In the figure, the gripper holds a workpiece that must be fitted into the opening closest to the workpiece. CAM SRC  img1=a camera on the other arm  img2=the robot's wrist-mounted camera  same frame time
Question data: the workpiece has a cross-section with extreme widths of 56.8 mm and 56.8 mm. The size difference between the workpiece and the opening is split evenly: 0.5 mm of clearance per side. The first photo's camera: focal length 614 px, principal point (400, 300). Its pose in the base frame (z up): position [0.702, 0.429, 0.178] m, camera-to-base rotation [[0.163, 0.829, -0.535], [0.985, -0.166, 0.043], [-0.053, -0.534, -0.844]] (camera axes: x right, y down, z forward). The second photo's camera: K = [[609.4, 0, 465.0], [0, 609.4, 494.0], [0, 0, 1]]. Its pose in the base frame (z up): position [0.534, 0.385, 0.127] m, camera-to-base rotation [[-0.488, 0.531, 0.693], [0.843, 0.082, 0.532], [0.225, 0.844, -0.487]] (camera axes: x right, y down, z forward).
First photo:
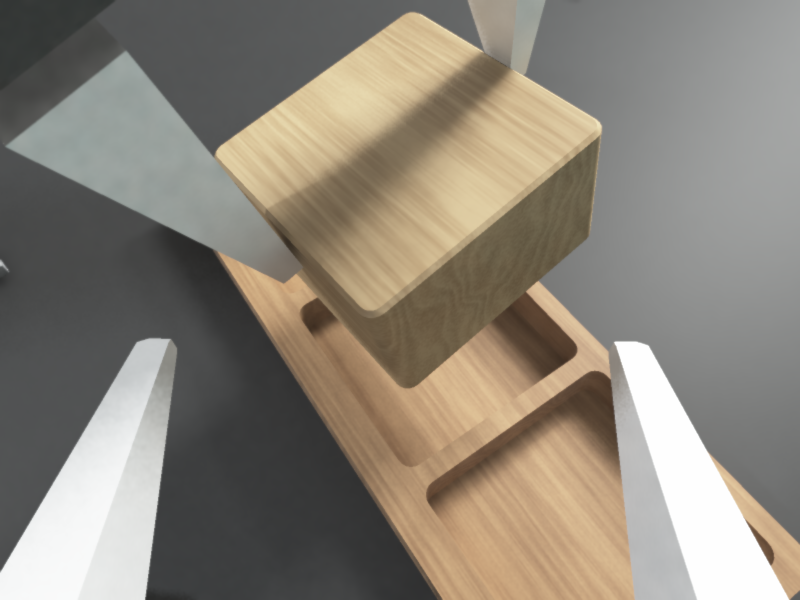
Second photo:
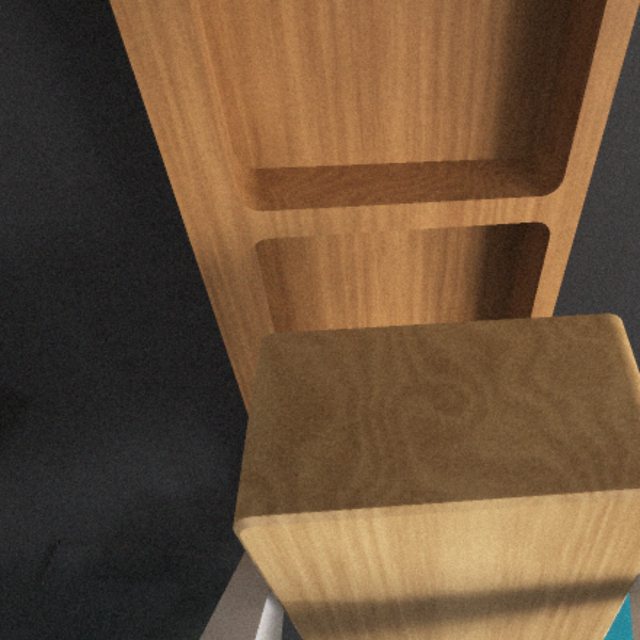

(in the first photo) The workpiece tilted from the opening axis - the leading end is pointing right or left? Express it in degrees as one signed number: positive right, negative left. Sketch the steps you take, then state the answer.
Leading end at (422, 238)
30 mm back along its center line: (397, 153)
If it were straight, that would be at (419, 146)
The difference has a component of 21.5 px left
At about 4.97 px/mm, that's 21.5 / 4.97 = 4.3 mm
Its rear end leans asin(4.3 / 30) = 8° that way, so its leading end points right
=> +8
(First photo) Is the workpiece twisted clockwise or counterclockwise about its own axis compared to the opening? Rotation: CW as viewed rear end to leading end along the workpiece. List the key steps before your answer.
Across its leading end, its midline runs from (334, 310) to (505, 172)
Matched to the opening, that would run from (328, 303) to (511, 177)
So it's rolled about 5° counterclockwise
=> counterclockwise
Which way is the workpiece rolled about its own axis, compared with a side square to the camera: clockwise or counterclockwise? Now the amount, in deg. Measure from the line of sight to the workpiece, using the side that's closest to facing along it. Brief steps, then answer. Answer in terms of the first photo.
Across its leading end, its midline runs from (334, 310) to (505, 172)
Square to the camera, that would run from (314, 270) to (532, 206)
So it's rolled about 27° counterclockwise
=> 27° counterclockwise
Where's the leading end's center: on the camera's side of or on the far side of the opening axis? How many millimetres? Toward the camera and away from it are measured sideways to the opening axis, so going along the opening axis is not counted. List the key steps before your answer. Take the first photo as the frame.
The first photo: leading end at (422, 238), opening at (434, 330)
The second photo: leading end at (447, 436), opening at (406, 342)
Let g be the gap along the axis, d the offset away from the first photo's camera, and s the offset to the right in the first photo
s ≈ -2.4 mm
In the first photo it looks 22.1 mm out along the axis: 0.49 g + 0.87 d + 0.01 s = 22.1
In the second photo it looks 18.6 mm out along the axis: 0.72 g - 0.49 d + 0.49 s = 18.6
Solving: g = 32.4 mm, d = 7.2 mm
=> 7.2 mm to the far side
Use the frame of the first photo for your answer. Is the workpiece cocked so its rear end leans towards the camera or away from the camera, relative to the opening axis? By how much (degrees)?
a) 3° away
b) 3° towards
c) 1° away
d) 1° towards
b
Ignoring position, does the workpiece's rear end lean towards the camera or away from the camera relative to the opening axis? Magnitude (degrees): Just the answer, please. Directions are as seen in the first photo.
3° towards
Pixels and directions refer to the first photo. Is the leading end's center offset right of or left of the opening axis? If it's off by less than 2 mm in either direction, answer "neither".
left
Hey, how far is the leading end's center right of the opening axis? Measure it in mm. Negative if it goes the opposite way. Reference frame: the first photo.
-2.4
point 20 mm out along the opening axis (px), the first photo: (433, 291)
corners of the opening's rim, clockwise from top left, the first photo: (294, 310), (455, 218), (583, 351), (407, 472)
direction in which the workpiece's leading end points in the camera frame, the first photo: [0.20, 0.49, 0.85]
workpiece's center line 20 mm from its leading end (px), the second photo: (455, 525)
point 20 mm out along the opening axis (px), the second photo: (423, 411)
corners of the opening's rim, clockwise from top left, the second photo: (247, 239), (553, 220), (508, 408), (294, 435)
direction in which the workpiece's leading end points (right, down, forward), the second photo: [-0.09, -0.83, 0.55]
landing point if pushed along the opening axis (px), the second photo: (415, 317)
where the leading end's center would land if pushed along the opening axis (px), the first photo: (425, 308)
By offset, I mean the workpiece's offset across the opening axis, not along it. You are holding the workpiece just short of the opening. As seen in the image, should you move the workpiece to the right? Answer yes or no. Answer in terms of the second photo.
No
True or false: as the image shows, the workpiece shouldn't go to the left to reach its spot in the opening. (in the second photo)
False
